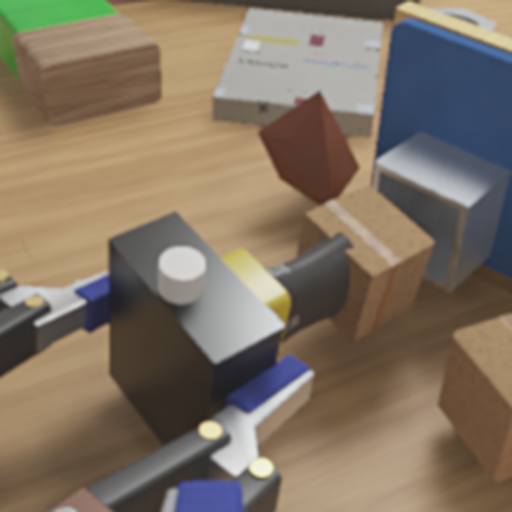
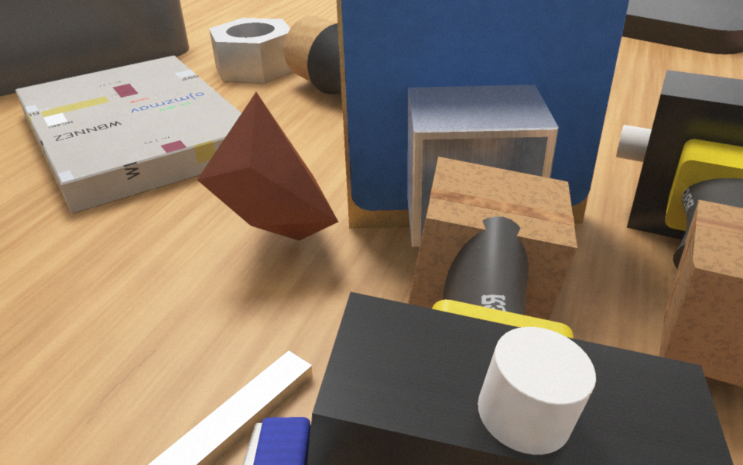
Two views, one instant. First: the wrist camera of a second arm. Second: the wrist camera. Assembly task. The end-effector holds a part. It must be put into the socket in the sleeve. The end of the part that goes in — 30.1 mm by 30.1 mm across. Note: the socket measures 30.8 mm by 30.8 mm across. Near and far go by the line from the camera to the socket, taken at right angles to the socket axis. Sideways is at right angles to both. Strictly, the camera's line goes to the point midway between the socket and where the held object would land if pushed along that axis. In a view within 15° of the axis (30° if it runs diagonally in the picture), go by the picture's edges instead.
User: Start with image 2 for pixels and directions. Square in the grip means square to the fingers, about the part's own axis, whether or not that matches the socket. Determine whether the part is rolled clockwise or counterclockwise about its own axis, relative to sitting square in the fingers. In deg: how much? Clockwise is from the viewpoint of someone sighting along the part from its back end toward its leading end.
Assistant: Clockwise, 8 degrees
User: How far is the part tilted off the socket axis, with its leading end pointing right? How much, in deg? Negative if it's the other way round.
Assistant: 10
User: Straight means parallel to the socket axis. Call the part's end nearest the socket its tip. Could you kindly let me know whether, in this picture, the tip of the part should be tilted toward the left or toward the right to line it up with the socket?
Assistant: The tip should be tilted toward the left.
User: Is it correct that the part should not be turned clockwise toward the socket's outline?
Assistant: Yes
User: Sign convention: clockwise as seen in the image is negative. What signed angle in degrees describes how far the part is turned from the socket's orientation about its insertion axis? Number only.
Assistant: -8
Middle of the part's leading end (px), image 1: (391, 246)
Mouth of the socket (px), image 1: (412, 228)
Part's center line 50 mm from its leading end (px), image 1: (269, 310)
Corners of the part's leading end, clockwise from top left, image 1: (371, 186), (434, 241), (412, 304), (353, 249)
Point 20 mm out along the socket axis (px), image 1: (377, 256)
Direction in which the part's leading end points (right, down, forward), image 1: [0.75, -0.36, 0.55]
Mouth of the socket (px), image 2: (480, 191)
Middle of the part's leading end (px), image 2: (488, 218)
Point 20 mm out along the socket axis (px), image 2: (492, 236)
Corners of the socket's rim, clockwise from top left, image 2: (423, 139), (548, 136), (532, 238), (420, 240)
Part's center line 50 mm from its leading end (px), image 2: (479, 371)
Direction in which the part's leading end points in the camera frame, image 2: [0.17, -0.57, 0.80]
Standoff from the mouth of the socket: 1.20 cm
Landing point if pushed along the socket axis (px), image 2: (481, 193)
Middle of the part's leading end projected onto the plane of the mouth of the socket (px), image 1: (412, 229)
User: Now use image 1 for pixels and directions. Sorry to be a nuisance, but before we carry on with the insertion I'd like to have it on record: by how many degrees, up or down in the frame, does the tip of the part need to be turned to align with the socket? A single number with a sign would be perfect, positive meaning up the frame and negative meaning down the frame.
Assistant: +9°
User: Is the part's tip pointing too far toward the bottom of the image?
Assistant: Yes
